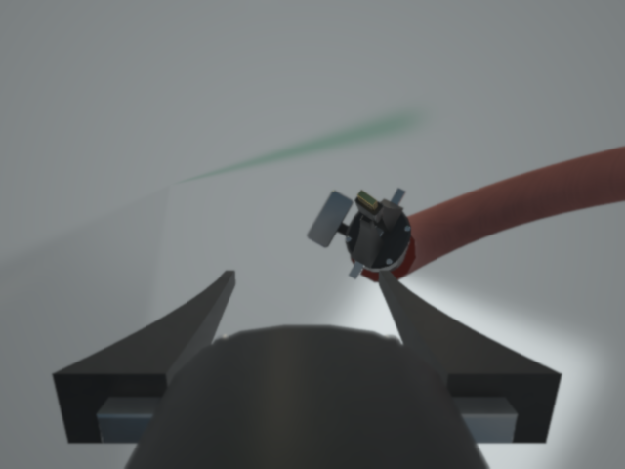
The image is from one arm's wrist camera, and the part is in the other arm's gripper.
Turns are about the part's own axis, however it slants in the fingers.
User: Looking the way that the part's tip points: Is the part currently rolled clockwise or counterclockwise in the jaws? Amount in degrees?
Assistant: Counterclockwise, 9.4°

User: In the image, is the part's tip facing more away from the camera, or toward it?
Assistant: Toward
